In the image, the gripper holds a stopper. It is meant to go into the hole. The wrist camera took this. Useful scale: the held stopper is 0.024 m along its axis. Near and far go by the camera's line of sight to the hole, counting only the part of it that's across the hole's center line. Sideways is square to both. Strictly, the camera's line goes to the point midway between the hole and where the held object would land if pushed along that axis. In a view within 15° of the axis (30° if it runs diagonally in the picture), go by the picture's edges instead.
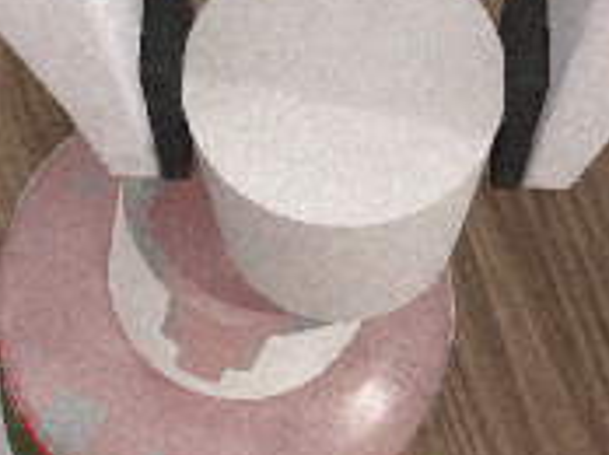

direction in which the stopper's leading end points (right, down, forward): [-0.01, 0.36, 0.93]

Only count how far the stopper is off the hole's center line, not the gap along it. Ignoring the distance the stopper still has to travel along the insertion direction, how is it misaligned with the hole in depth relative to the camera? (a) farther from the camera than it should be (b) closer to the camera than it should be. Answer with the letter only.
b
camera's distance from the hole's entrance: 13.8 cm
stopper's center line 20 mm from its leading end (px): (343, 99)
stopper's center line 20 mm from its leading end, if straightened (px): (389, 114)
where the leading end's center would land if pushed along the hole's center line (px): (331, 223)
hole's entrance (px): (273, 187)
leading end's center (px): (339, 207)
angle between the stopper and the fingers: 0°
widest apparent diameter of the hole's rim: 261 px
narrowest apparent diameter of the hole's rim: 241 px
